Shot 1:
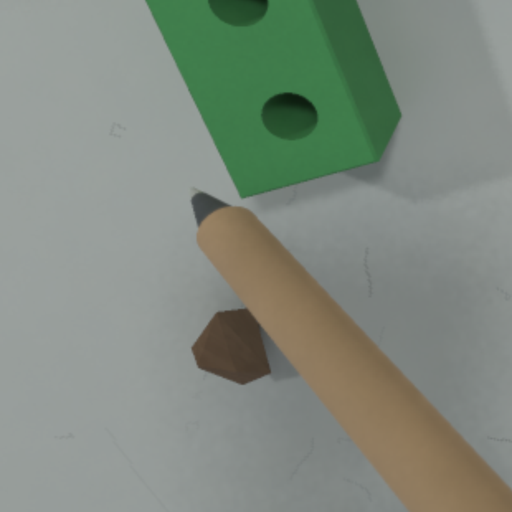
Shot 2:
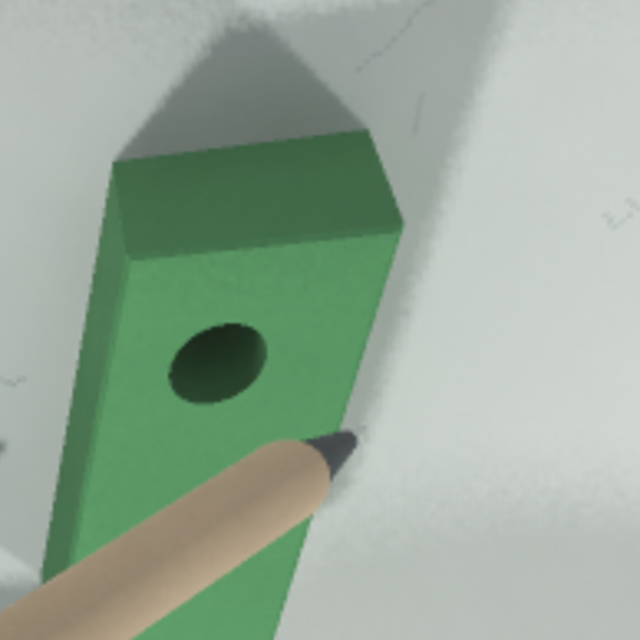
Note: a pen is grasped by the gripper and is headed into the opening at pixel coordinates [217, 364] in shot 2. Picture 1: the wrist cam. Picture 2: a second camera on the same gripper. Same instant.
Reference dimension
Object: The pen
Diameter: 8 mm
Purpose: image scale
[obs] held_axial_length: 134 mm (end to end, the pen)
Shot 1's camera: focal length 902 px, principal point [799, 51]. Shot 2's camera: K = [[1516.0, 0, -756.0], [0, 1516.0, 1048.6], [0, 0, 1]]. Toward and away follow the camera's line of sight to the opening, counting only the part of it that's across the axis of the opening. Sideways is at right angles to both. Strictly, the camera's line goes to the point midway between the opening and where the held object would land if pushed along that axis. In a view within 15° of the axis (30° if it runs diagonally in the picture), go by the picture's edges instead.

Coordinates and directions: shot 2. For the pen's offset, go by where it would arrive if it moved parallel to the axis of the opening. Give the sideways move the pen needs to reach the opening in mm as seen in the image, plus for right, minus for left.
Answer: -10.4 mm
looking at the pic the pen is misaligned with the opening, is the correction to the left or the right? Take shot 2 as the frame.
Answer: to the left
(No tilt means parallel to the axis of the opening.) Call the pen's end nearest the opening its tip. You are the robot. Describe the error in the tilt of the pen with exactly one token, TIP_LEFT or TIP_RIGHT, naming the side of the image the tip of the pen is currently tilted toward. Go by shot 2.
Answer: TIP_RIGHT
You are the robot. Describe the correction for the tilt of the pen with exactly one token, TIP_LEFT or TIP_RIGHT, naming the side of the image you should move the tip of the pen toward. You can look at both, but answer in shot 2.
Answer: TIP_LEFT
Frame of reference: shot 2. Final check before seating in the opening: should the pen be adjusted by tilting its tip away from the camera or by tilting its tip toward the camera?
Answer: It should be adjusted by tilting its tip 25° toward the camera.
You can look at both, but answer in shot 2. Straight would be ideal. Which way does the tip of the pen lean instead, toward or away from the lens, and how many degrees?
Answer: Away from the lens, 25°
